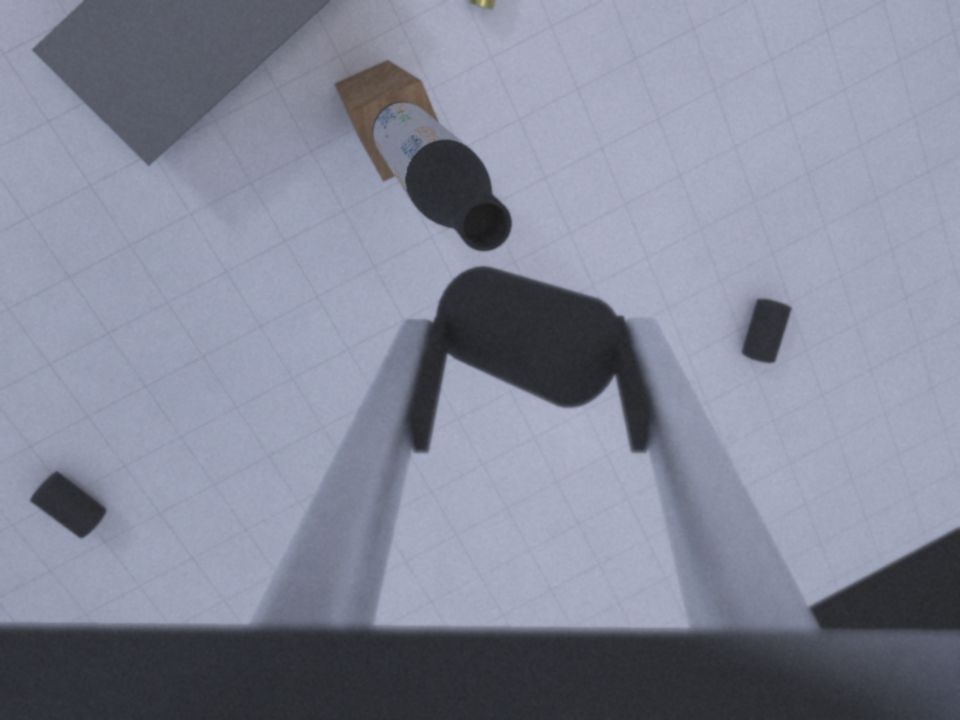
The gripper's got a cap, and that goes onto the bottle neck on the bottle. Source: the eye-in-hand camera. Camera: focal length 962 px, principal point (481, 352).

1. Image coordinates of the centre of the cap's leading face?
(477, 315)
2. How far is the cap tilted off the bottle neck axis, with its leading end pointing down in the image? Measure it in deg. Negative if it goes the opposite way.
+4
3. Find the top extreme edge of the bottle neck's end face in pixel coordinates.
(485, 197)
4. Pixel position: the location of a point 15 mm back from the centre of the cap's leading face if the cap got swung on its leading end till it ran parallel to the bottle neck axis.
(497, 346)
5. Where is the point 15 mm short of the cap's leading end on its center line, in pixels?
(532, 335)
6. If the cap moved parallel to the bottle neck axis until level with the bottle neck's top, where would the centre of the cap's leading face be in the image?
(450, 270)
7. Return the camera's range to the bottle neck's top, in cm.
17.8 cm
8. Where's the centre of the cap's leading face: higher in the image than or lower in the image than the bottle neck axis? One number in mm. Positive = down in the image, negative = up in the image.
+8.3
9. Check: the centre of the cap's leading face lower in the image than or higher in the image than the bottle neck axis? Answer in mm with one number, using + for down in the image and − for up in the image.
+8.3
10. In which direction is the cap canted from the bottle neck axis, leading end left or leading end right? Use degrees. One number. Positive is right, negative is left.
-21
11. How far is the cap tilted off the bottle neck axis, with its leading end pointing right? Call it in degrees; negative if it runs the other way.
-21
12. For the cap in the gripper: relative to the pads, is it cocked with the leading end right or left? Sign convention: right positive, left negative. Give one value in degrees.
-35
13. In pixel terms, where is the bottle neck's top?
(485, 225)
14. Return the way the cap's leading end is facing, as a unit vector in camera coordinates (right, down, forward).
[-0.54, -0.23, 0.81]
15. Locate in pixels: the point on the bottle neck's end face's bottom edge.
(485, 251)
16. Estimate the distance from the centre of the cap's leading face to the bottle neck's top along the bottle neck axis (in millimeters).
26.4
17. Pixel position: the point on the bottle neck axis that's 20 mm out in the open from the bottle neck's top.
(509, 252)
